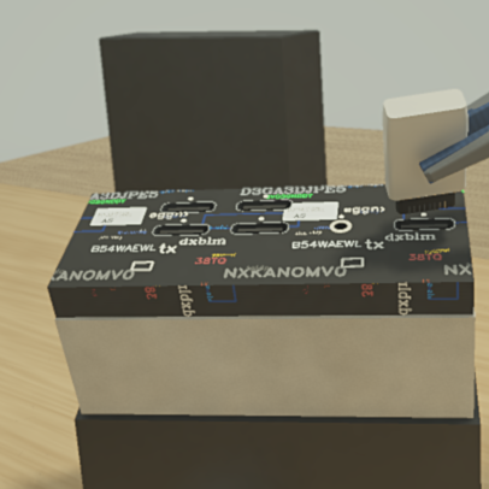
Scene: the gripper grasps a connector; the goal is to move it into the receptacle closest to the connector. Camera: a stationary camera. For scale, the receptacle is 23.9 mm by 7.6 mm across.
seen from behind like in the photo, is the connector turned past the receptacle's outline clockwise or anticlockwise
anticlockwise
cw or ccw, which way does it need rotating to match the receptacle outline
cw
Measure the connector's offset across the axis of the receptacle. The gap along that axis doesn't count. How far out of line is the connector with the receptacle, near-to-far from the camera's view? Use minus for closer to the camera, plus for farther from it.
-4.9 mm
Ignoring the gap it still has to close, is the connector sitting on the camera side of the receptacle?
Yes
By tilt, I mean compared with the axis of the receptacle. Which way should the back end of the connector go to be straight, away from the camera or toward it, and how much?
Away from the camera, 9.5 degrees.
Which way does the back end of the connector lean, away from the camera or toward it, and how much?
Toward the camera, 9.5 degrees.
